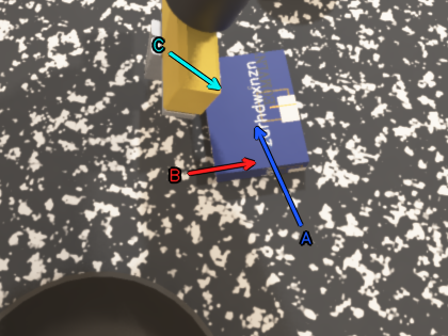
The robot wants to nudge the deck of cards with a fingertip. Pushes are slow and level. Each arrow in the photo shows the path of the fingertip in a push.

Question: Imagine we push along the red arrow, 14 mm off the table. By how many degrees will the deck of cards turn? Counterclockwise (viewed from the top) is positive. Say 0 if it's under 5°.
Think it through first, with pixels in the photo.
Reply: The push goes from [189, 173] to [253, 162].
In the photo, it goes mostly right.
The center of mass is at [251, 114].
The push's line passes below the center of mass.
Pushing right, below the center of mass, turns it counterclockwise.
Answer: 31
